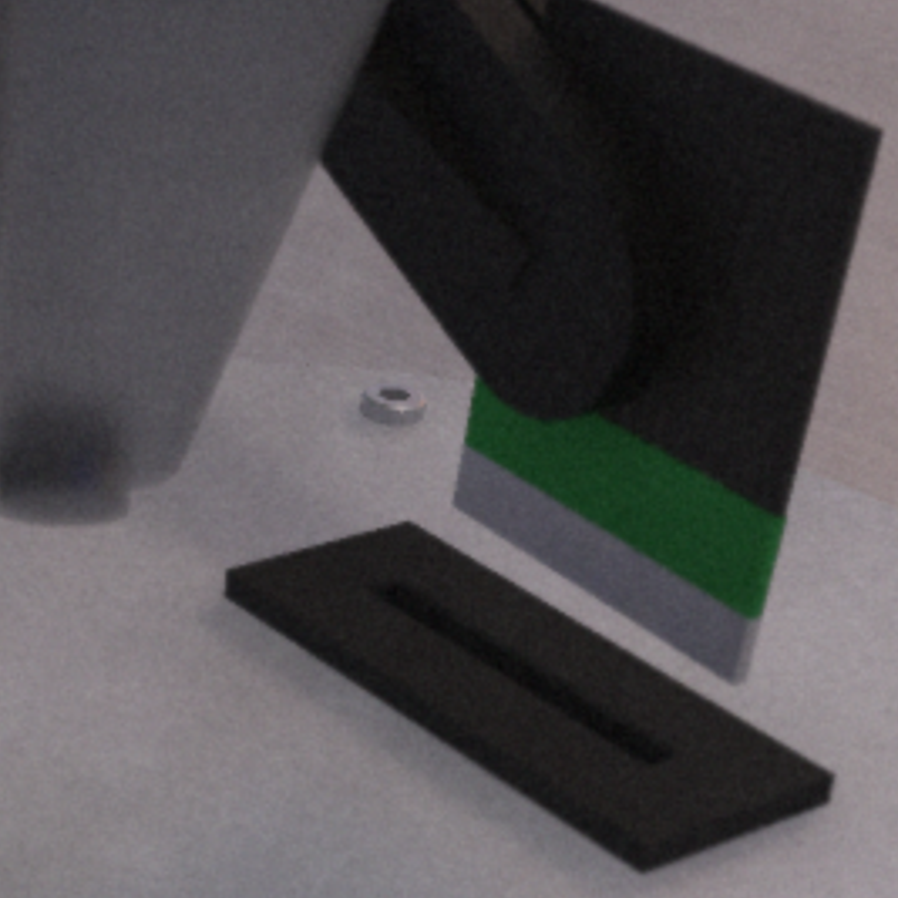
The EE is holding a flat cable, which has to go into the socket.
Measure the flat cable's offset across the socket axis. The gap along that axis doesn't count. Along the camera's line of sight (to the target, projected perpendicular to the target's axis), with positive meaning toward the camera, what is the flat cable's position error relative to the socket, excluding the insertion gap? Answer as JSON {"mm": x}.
{"mm": 3.3}

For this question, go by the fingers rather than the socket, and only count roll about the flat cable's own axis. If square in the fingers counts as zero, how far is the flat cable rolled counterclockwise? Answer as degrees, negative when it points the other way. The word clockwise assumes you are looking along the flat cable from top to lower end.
0

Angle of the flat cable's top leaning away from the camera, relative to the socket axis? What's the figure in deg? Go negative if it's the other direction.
0

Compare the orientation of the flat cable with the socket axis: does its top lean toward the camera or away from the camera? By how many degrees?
0 degrees
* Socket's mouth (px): (517, 667)
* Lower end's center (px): (592, 590)
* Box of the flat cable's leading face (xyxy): [452, 502, 745, 685]
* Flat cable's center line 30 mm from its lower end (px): (706, 64)
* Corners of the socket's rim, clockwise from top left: (369, 588), (397, 580), (677, 753), (649, 763)
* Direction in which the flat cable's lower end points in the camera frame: [-0.13, 0.82, 0.56]

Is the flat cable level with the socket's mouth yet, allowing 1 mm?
No
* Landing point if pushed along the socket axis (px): (574, 702)
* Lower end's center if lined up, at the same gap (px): (533, 556)
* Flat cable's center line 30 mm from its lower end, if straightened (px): (679, 58)
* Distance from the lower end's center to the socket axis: 4.9 mm
